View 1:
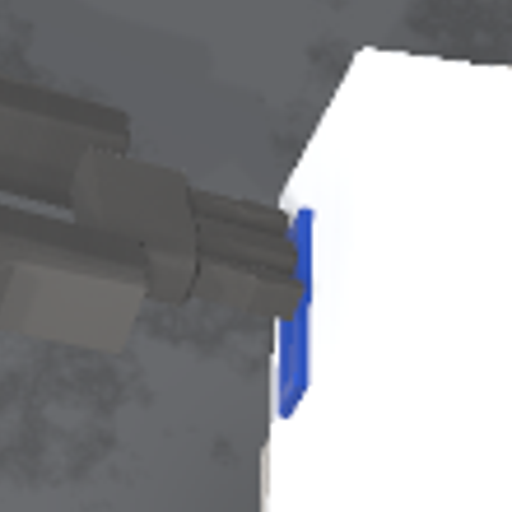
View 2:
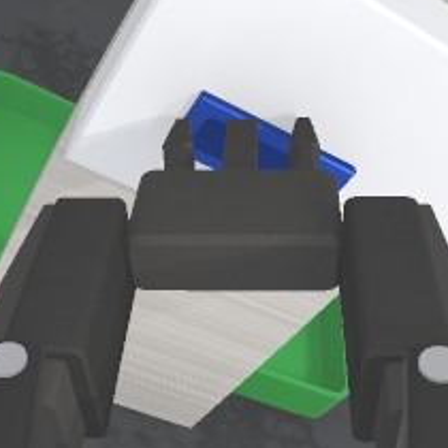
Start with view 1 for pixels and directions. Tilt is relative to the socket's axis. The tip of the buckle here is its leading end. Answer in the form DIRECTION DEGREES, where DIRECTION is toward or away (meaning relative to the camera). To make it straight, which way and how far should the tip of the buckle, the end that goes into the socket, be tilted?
toward 4
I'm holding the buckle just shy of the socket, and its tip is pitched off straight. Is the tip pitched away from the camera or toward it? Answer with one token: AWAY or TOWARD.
AWAY
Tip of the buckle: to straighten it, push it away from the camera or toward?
Toward
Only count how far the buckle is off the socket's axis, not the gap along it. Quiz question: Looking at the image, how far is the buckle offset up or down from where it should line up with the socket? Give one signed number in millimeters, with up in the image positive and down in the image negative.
+7.0 mm
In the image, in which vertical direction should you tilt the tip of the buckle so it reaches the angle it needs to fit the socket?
Up
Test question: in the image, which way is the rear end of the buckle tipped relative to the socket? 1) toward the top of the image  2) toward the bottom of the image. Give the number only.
1
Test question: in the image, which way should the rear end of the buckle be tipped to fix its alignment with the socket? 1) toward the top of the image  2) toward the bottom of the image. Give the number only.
2
